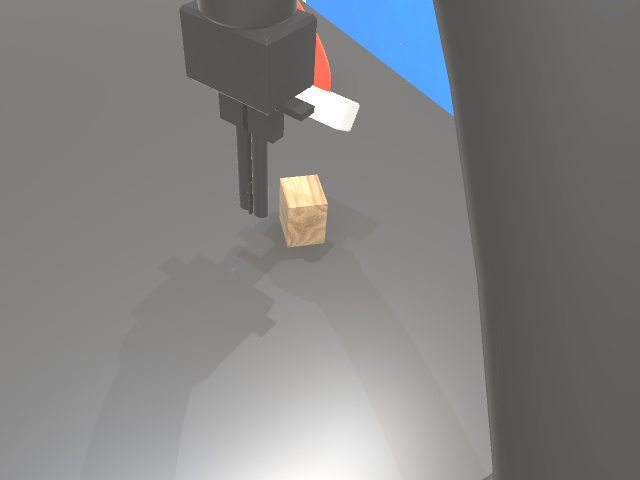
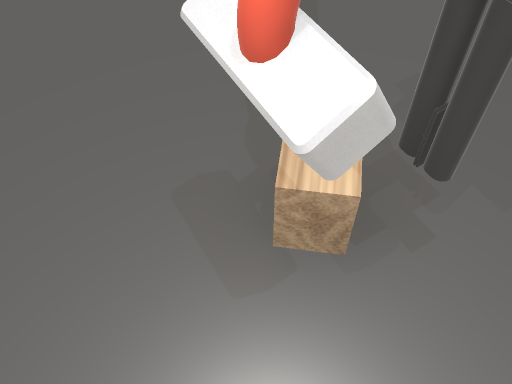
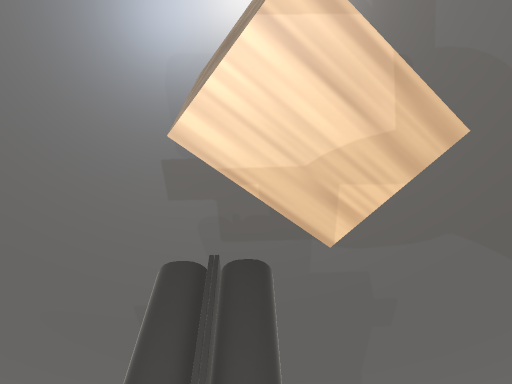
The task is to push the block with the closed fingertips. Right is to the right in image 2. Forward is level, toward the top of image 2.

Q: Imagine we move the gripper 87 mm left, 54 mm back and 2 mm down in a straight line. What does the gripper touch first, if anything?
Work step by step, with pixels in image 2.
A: Path of the gripper's tip: (424, 160) to (207, 281)
Height above the table: 37 mm to 35 mm
After 21 mm, a finger hits the block at (362, 154).
Answer: The block
